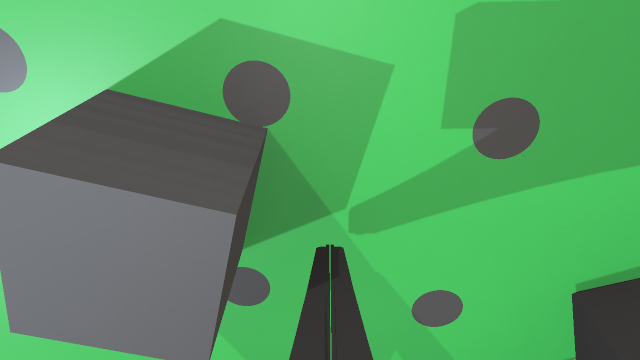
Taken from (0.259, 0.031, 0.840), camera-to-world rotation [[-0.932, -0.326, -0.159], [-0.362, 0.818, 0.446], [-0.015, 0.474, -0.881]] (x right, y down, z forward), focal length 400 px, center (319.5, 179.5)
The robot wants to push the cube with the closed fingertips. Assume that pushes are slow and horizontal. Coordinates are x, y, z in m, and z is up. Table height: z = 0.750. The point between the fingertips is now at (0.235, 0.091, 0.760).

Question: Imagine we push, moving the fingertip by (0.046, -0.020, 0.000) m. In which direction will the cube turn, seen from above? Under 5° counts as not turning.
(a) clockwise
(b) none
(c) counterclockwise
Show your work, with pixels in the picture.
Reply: The push goes from (329, 257) to (164, 126).
In the picture, it goes mostly left.
The center of mass is at (153, 218). Projected to the push's height, it's at (167, 197).
The push's line passes above the center of mass.
Pushing left, above the center of mass, turns it counterclockwise.
Answer: c

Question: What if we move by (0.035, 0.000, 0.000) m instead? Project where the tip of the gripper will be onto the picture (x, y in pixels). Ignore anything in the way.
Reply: (191, 213)

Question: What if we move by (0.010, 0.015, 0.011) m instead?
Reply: (269, 319)

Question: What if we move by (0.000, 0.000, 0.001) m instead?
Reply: (330, 259)
